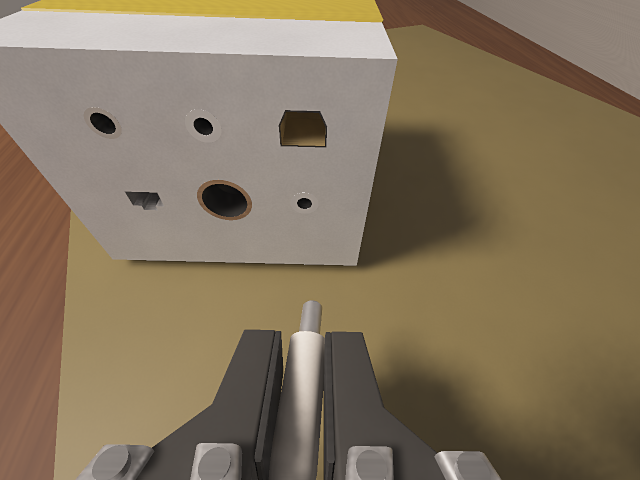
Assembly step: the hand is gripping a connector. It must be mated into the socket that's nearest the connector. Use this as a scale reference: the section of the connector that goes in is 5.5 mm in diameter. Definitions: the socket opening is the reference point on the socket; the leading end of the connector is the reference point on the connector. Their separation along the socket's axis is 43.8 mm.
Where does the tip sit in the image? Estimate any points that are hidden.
(312, 304)
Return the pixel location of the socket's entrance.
(304, 203)
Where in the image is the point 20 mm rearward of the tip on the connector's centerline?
(304, 376)
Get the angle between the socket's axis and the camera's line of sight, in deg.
42
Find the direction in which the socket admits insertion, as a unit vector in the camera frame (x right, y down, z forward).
[0.01, -0.76, 0.65]
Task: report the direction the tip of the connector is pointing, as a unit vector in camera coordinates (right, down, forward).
[0.09, -0.68, 0.72]
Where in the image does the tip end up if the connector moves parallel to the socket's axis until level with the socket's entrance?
(316, 200)
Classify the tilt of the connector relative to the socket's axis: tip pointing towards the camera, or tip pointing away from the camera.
away
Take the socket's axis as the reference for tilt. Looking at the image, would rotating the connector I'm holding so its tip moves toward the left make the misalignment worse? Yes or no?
No
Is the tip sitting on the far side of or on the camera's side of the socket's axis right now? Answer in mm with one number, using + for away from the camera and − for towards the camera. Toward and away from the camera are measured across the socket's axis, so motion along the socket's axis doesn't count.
-2.1
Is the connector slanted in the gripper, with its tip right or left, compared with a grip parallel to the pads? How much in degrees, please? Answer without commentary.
4 deg right
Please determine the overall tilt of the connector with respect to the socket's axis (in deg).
7
